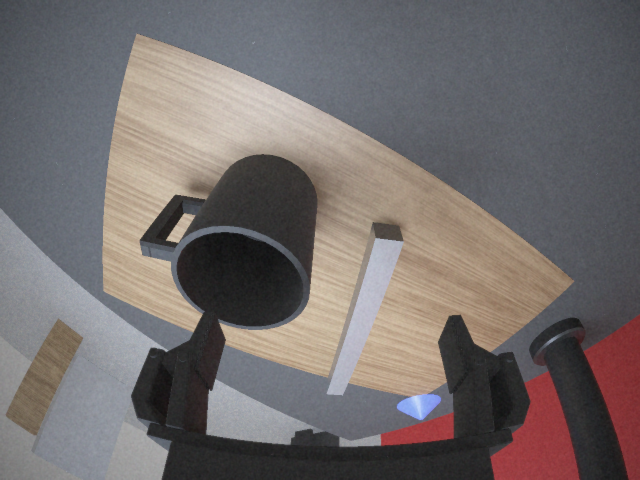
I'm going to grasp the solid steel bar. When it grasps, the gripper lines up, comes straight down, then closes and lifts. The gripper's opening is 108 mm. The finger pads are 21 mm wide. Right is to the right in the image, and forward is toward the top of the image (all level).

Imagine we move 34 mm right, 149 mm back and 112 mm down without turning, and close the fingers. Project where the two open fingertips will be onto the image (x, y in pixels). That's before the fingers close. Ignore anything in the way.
[310, 330] and [411, 329]

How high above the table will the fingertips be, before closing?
6 mm

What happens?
It's held firmly, and lifts cleanly.

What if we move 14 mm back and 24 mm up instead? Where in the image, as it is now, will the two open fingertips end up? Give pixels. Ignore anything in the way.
[216, 382] and [444, 385]

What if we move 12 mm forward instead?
[215, 311] and [449, 313]

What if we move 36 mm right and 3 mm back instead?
[294, 335] and [502, 328]

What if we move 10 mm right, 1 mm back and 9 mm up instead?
[236, 344] and [464, 344]

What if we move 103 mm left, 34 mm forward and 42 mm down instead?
[85, 220] and [238, 216]

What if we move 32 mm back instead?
[234, 360] and [426, 363]

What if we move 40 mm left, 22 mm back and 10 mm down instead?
[171, 329] and [357, 339]

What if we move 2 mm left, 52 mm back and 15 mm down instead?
[242, 357] and [412, 360]
